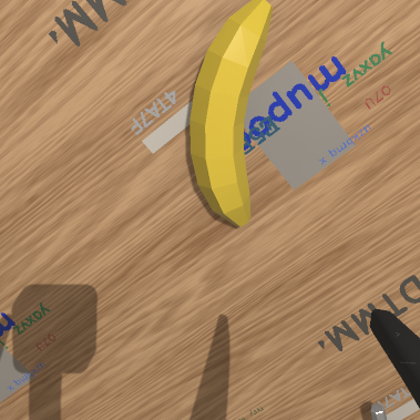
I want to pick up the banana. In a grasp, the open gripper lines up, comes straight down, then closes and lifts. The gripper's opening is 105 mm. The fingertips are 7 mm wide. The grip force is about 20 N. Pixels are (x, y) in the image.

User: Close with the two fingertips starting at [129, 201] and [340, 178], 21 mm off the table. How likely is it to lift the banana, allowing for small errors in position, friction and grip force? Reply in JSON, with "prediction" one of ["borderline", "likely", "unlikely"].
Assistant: {"prediction": "borderline"}
